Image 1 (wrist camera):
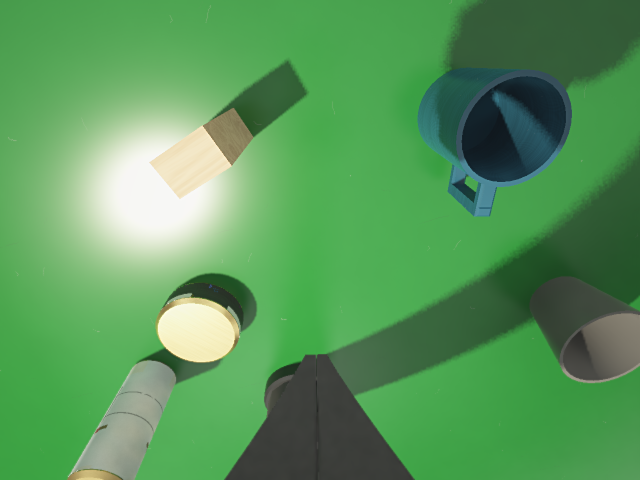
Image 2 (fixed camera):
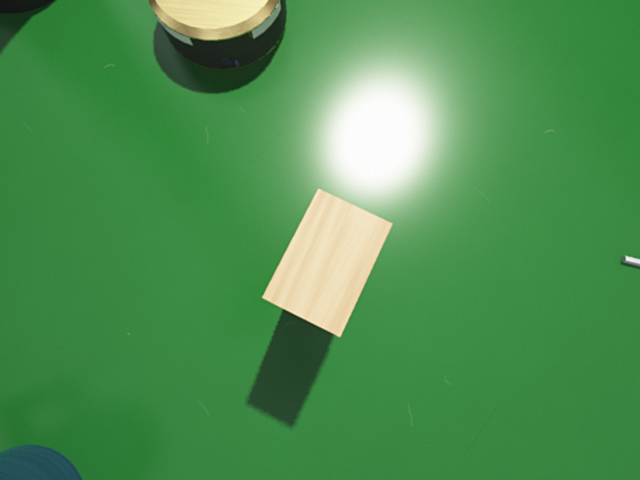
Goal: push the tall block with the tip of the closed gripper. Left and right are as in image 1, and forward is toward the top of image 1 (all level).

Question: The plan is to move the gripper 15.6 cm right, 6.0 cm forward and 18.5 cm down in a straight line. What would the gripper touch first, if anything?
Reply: The mug
